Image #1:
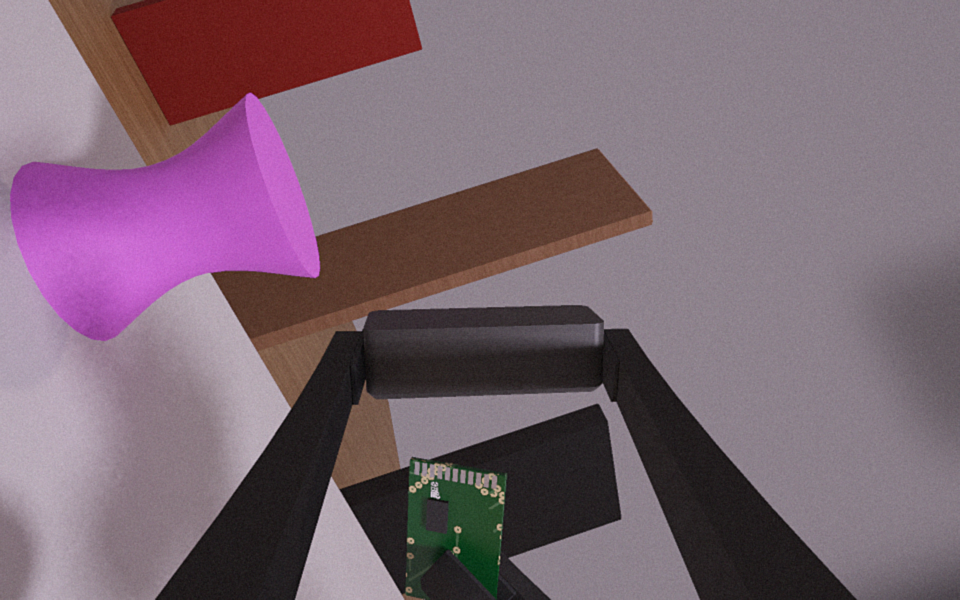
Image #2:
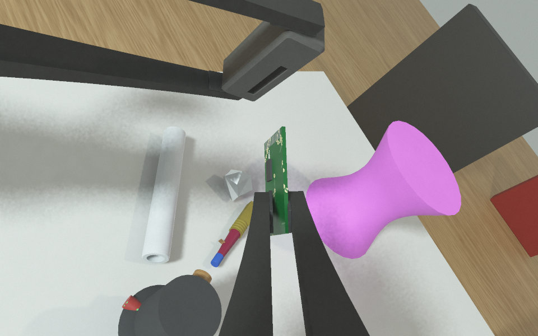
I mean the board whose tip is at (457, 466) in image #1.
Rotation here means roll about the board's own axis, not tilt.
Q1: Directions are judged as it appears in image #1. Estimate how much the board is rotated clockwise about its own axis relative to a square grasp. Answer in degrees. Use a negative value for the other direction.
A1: -17
